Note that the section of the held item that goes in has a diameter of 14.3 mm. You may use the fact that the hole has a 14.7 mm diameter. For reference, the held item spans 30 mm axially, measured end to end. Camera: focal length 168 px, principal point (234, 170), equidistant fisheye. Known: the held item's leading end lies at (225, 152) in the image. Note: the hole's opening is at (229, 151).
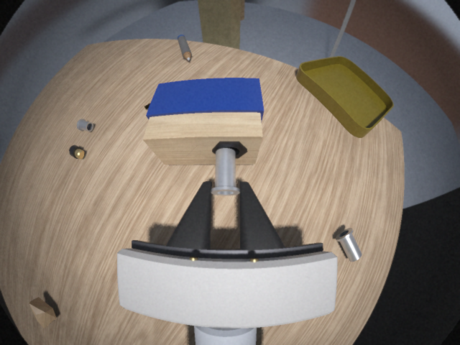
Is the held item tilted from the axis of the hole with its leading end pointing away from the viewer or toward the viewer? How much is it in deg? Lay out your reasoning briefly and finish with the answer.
If it were straight, the held item would be seen about 62° from end-on
It's seen about 63° from end-on
Its tail end leans 63 - 62 = 1° away from the viewer, so its leading end points toward the viewer
So: Toward, 1 degree

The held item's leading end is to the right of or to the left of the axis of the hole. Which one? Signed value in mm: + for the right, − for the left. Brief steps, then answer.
Leading end at (225, 152), hole at (229, 151)
Gap along the axis ≈ 0.3 mm
Pushed straight in, it lands at (225, 152)
Its miss has a component of 4.1 px to the left
Scale that way ≈ 1.37 px/mm
Offset = 4.1 / 1.37 = 3.0 mm
So: -3.0

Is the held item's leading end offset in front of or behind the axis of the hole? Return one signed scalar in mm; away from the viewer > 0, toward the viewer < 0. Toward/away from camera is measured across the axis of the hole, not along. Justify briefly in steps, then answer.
Leading end at (225, 152), hole at (229, 151)
Gap along the axis ≈ 0.3 mm
Pushed straight in, it lands at (225, 152)
Its miss has a component of 0.4 px away from the viewer
Scale that way ≈ 0.64 px/mm
Offset = 0.4 / 0.64 = 0.6 mm
So: 0.6

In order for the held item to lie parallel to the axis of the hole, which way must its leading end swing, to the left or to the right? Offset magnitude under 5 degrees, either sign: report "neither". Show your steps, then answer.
Leading end at (225, 152)
30 mm back along its center line: (225, 192)
If it were straight, that would be at (224, 192)
The difference has a component of 0.8 px to the right
At about 1.49 px/mm, that's 0.8 / 1.49 = 0.5 mm
Its tail end leans asin(0.5 / 30) = 1° that way, so its leading end points to the left
So: neither
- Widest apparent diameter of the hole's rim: 20 px
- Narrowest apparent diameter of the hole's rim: 9 px
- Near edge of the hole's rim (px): (229, 147)
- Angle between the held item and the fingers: 1 degree
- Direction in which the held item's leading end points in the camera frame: [-0.02, -0.94, 0.35]
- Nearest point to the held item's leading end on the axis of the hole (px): (229, 152)
